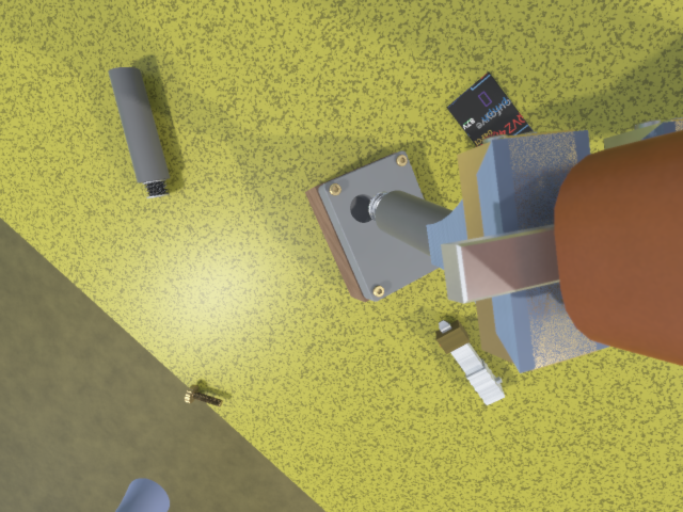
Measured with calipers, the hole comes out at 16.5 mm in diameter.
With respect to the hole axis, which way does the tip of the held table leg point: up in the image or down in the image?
up

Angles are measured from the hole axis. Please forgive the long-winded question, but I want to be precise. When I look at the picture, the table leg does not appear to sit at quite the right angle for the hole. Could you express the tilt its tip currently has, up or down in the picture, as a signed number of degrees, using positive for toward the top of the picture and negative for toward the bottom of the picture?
+21°

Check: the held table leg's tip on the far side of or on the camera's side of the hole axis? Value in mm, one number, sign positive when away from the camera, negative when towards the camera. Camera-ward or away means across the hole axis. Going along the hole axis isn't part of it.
-2.9

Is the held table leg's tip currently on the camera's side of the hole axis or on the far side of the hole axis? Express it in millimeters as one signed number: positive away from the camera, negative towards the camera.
-2.9

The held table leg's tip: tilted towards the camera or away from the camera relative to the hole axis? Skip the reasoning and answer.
towards

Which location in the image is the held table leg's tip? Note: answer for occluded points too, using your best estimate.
[381, 206]

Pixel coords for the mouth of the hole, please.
[363, 208]

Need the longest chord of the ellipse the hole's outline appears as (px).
29 px

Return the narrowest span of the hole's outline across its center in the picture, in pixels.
26 px

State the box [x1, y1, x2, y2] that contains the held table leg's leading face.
[369, 192, 393, 220]

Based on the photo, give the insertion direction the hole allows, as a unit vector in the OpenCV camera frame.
[-0.31, -0.03, 0.95]

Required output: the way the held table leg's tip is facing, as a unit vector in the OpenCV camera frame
[-0.45, -0.35, 0.82]

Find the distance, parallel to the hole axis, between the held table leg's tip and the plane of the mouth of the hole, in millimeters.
31.2 mm

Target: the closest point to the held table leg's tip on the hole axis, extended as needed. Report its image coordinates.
[386, 203]

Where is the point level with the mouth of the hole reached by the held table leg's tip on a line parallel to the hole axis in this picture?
[359, 211]

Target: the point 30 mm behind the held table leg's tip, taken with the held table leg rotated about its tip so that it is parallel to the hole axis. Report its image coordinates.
[410, 200]
